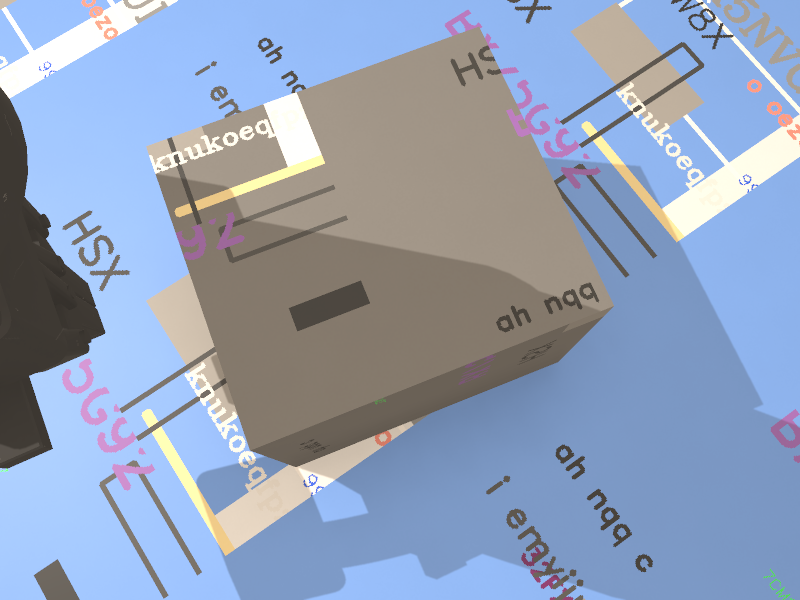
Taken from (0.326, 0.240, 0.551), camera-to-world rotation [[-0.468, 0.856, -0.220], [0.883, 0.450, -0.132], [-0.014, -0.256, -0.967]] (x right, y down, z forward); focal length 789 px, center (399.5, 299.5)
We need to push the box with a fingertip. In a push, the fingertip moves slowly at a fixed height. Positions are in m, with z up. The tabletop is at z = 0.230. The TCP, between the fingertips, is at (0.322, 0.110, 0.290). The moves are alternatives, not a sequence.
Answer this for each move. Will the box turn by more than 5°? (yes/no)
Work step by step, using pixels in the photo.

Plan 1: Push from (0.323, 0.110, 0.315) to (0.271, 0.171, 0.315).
Center of mass: (378, 268)
Path: (45, 298) to (299, 245)
Looking along the push, its line passes 0.001 m left of the center of mass.
That leaves almost no lever to turn it.
Answer: no

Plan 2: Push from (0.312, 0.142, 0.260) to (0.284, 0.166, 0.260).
Center of mass: (378, 268)
Path: (198, 349) to (291, 313)
Looking along the push, its line passes 0.001 m left of the center of mass.
That leaves almost no lever to turn it.
Answer: no

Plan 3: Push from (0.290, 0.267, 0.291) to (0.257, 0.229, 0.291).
Center of mass: (378, 268)
Path: (536, 447) to (477, 306)
Looking along the push, its line passes 0.025 m right of the center of mass.
Pushing on the right turns it counterclockwise.
Answer: yes

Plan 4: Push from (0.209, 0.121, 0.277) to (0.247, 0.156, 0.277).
Center of mass: (378, 268)
Path: (280, 85) to (312, 205)
Looking along the push, its line passes 0.017 m right of the center of mass.
Pushing on the right turns it counterclockwise.
Answer: yes
